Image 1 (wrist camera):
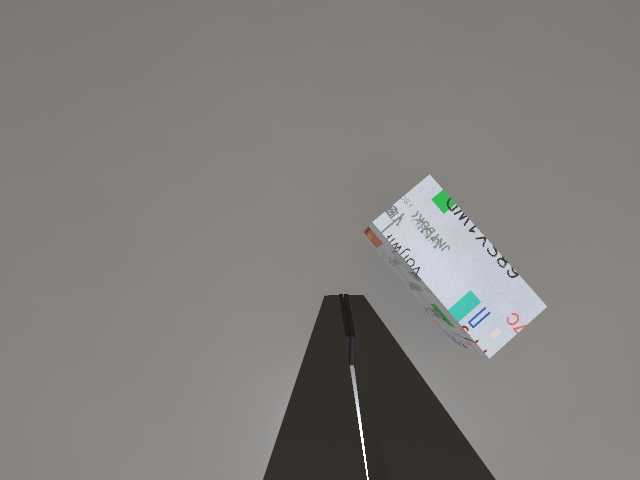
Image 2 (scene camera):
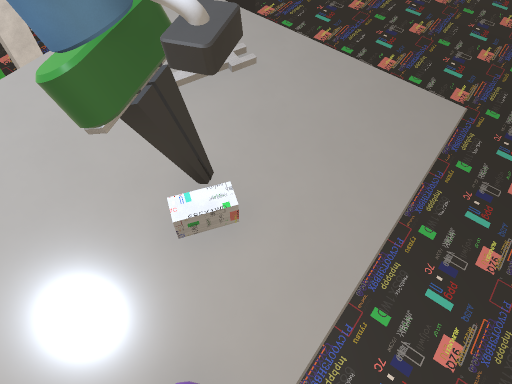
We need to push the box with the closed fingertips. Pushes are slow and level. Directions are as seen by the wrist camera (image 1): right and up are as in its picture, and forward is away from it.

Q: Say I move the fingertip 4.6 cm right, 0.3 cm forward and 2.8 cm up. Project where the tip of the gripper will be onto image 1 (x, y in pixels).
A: (451, 238)

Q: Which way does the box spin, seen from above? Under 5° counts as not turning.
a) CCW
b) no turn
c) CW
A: c
